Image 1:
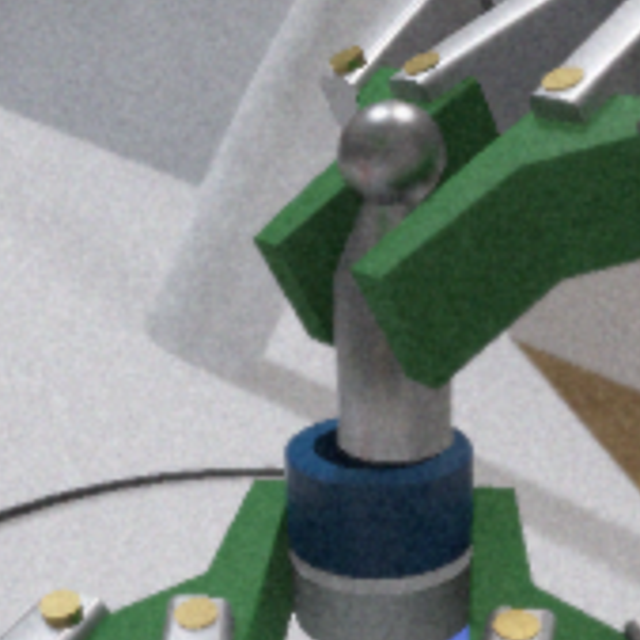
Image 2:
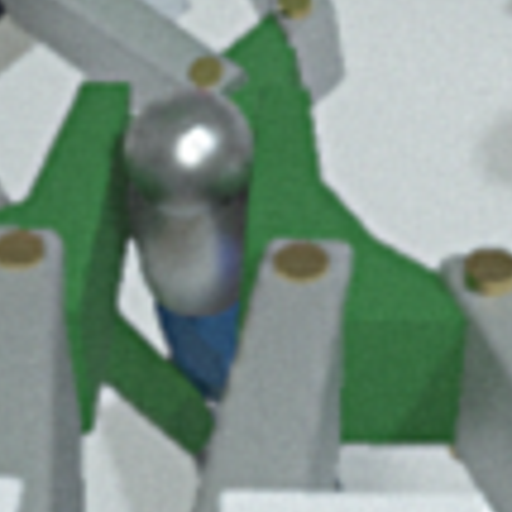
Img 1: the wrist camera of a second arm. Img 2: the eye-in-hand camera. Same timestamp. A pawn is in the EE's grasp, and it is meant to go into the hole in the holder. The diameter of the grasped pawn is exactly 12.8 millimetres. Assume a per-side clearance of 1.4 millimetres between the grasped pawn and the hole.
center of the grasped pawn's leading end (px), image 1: [396, 444]
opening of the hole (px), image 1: [378, 444]
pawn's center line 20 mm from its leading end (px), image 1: [391, 267]
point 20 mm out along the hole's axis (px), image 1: [377, 277]
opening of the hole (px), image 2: [254, 292]
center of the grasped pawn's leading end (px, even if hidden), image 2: [197, 261]
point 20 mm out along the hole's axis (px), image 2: [250, 233]
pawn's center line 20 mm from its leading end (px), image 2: [192, 199]
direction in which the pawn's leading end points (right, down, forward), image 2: [-0.16, 0.49, 0.86]
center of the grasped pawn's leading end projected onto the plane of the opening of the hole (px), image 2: [198, 268]
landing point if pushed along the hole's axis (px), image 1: [396, 465]

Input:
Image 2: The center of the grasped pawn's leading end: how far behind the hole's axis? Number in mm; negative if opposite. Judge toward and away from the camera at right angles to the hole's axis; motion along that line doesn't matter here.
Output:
+3

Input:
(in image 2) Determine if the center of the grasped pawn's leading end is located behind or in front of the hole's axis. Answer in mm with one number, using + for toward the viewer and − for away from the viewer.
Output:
-3

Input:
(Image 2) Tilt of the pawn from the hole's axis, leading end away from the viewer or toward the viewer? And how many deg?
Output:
1 deg away

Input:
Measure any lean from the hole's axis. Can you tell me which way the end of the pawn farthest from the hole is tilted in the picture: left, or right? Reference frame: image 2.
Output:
Right

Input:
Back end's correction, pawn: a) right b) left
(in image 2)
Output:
b
